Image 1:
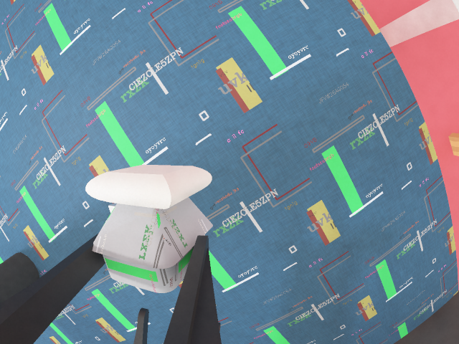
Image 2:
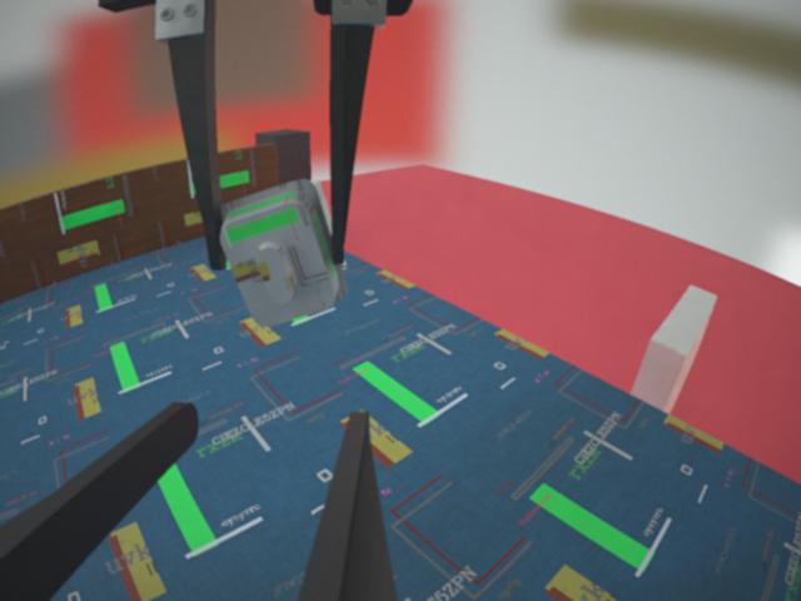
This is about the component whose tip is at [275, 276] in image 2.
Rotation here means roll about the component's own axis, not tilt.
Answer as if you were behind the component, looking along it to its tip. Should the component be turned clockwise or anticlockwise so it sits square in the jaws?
Anticlockwise

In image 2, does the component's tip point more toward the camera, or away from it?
Toward

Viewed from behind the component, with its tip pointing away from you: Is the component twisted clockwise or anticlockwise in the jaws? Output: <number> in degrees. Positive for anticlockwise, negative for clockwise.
-15

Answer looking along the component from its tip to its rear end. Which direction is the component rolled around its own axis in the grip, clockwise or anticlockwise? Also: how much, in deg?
Anticlockwise, 15°
